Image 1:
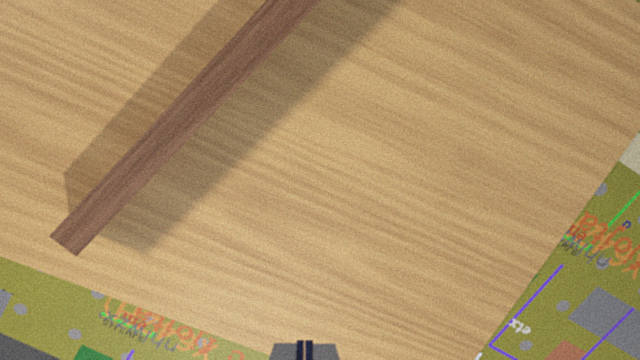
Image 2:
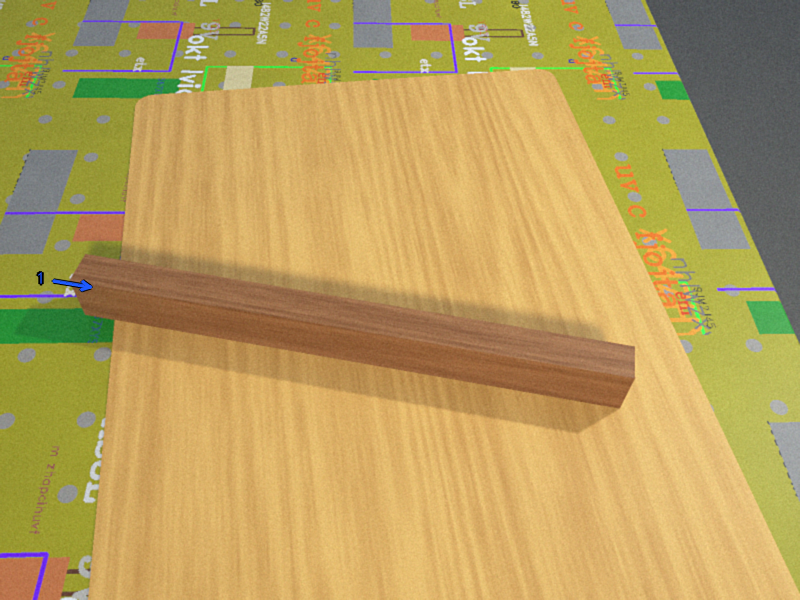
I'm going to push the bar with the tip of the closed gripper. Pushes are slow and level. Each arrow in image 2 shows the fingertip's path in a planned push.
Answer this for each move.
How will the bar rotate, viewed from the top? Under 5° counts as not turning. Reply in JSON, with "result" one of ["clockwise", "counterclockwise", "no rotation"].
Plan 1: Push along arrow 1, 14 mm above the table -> {"result": "no rotation"}
